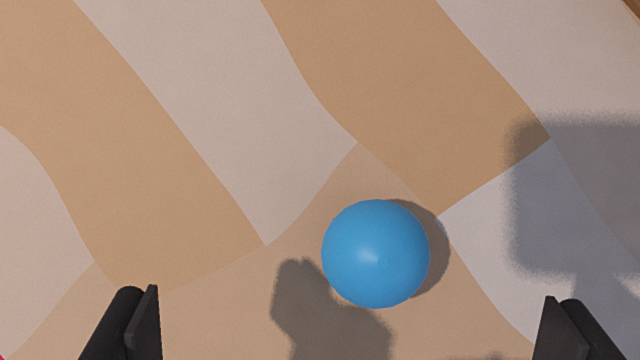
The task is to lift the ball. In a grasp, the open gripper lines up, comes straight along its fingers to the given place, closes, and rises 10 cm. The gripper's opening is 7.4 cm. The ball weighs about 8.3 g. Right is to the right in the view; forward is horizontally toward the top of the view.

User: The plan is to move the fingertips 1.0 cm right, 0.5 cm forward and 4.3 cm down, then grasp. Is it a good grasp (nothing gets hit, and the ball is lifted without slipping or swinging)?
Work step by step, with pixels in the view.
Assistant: Open fingertips: (236, 264) and (507, 272)
Their height above the table: 1.6 cm
Way in: clear.
The fingers overlap it by 1.2 cm from their tips.
Width at the pads: 2.8 cm
Once gripped, the pads press on it about 10° from head-on.
Weight: about 8.3 g
Center of mass: (375, 253)
The pads can hold that.
Answer: Yes.

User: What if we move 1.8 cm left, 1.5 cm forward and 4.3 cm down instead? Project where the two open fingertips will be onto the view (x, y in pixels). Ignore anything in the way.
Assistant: (134, 224) and (408, 233)

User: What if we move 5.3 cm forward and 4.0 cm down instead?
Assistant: (198, 83) and (477, 94)

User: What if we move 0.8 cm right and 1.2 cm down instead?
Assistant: (211, 310) and (549, 319)
